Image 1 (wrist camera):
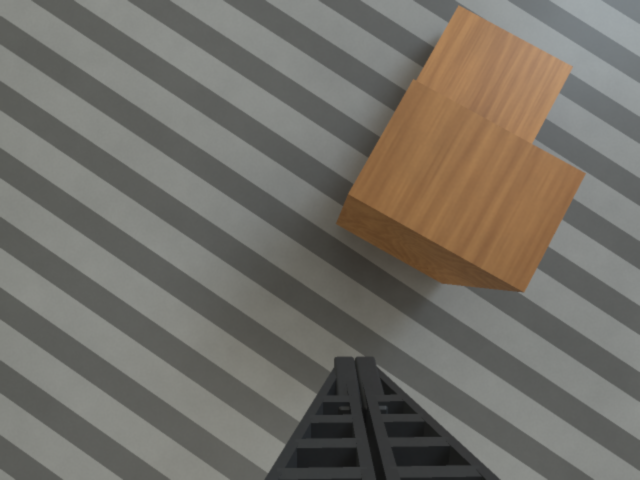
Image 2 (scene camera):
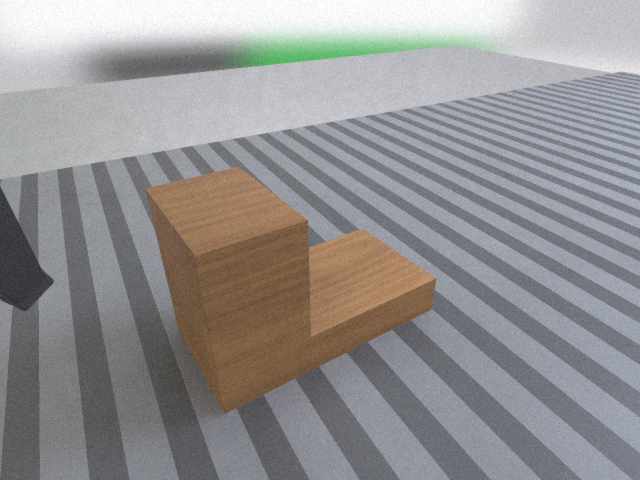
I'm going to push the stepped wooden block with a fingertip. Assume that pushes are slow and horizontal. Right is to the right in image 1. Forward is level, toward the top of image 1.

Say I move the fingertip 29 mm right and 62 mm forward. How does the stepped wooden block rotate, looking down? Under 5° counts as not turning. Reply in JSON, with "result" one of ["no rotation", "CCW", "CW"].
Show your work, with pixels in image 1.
The push goes from (353, 372) to (452, 149).
In image 1, it goes mostly up.
The center of mass is at (445, 171). Projected to the push's height, it's at (478, 145).
The push's line passes left of the center of mass.
Pushing up, left of the center of mass, turns it clockwise.
Answer: {"result": "CW"}
